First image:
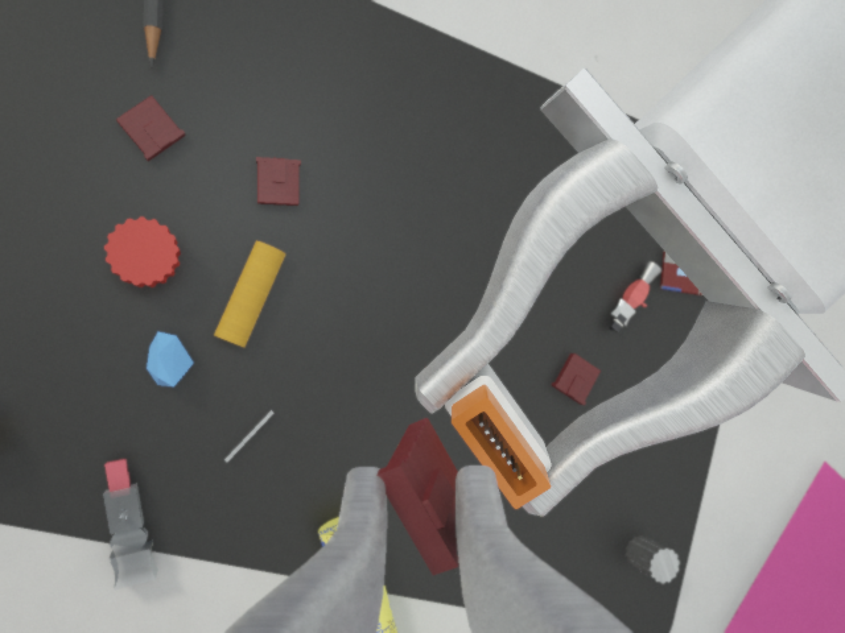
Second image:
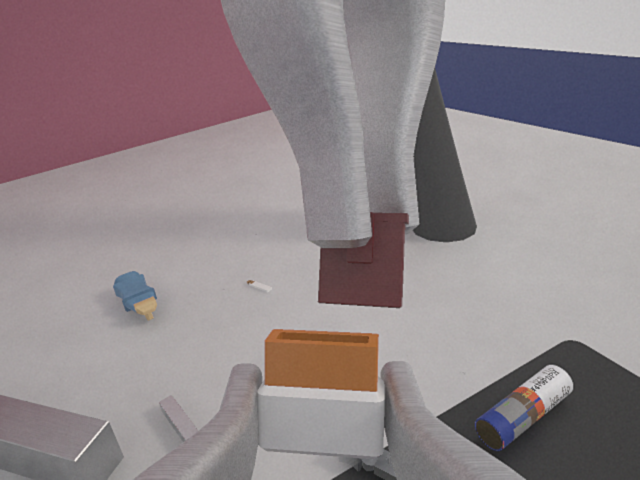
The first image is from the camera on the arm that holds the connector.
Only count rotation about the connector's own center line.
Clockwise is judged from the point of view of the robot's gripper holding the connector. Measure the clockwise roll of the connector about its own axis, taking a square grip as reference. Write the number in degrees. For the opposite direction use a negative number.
-29
